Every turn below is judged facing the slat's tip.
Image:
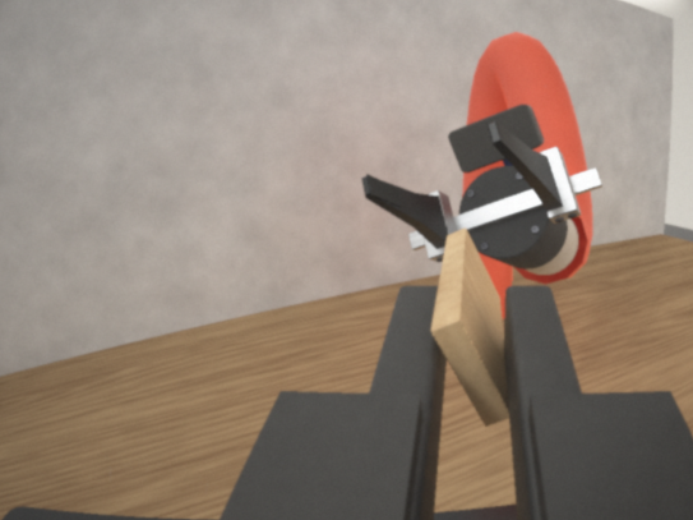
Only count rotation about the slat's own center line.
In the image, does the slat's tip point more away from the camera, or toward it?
Away
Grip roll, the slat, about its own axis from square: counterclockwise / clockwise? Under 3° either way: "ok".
Clockwise
